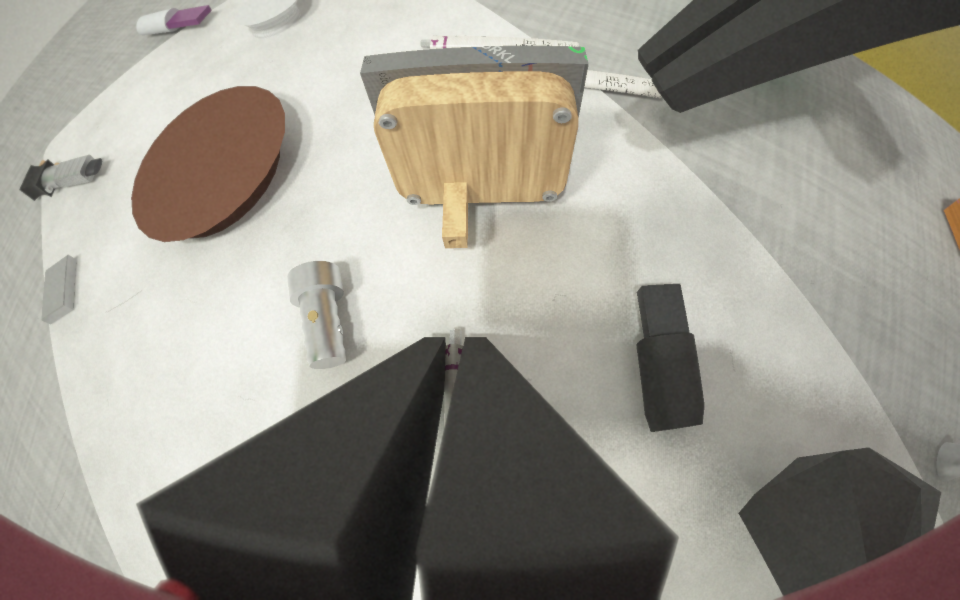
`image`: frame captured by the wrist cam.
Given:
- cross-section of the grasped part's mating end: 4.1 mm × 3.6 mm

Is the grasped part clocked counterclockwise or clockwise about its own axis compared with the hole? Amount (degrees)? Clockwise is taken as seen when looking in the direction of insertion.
Hard to tell from this view: probably between 9° clockwise and 29° counterclockwise. A closer look or another angle would help.

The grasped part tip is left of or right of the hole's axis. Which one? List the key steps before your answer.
Leading end at [455, 330], hole at [455, 242]
Gap along the axis ≈ 26.3 mm
Pushed straight in, it lands at [457, 257]
Its miss has a component of 2.6 px right
Scale that way ≈ 2.99 px/mm
Offset = 2.6 / 2.99 = 0.9 mm
So: Right

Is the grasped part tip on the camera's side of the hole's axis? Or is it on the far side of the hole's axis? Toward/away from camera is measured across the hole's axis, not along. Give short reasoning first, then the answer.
Leading end at [455, 330], hole at [455, 242]
Gap along the axis ≈ 26.3 mm
Pushed straight in, it lands at [457, 257]
Its miss has a component of 14.6 px away from the camera
Scale that way ≈ 1.3 px/mm
Offset = 14.6 / 1.3 = 11.2 mm
So: Far side
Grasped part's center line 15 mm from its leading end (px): [455, 376]
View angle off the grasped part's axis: 75°
